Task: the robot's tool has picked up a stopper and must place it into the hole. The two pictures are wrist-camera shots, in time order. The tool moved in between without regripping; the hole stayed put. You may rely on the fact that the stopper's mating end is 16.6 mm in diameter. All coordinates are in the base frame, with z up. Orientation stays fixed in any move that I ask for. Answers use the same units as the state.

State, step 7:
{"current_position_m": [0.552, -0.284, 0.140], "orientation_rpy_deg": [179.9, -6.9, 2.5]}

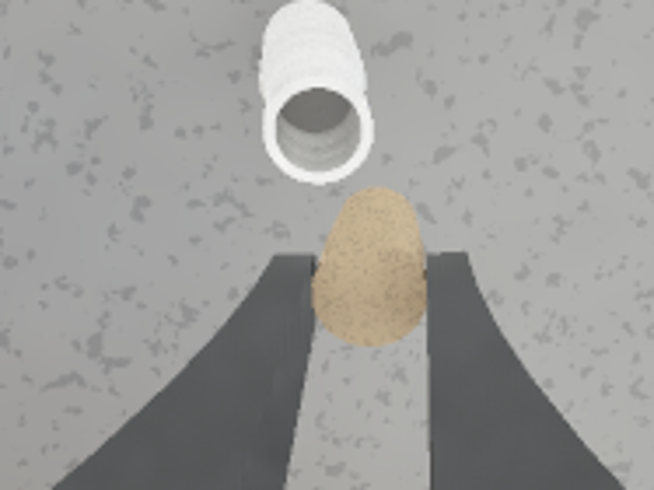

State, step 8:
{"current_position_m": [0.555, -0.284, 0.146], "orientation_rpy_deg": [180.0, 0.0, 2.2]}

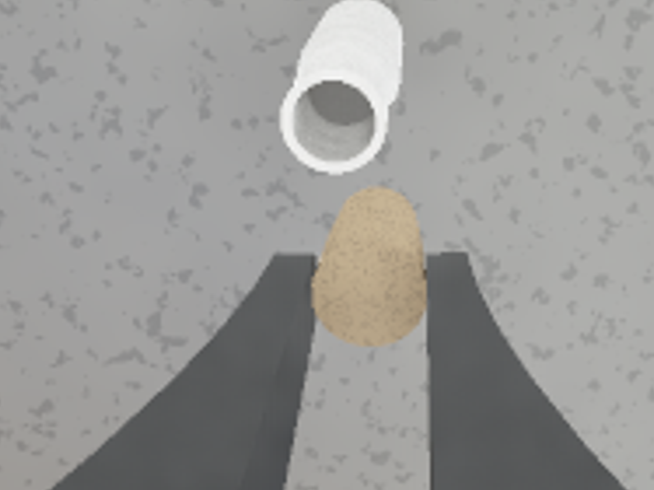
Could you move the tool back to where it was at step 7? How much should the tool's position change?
[-0.003, 0.000, -0.006]
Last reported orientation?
[180.0, 0.0, 2.2]
